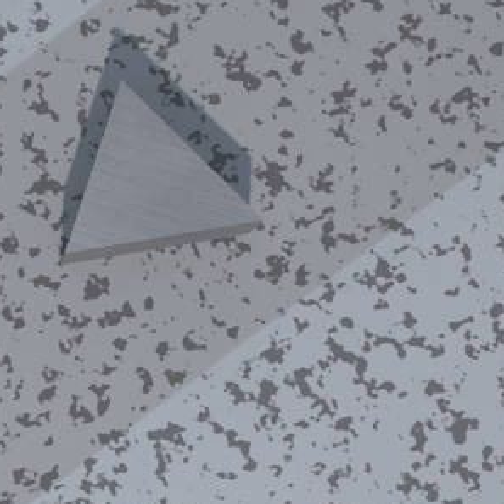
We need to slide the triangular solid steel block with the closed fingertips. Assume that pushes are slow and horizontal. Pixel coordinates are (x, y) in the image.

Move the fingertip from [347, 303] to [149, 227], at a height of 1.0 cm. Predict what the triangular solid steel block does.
It slides along with almost no turn.
